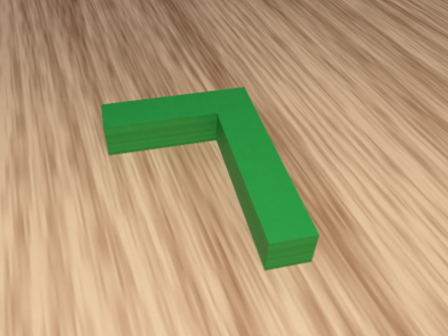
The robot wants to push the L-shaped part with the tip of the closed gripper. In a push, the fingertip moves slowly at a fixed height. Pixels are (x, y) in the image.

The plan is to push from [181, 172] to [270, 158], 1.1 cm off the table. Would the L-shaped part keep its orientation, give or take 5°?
No
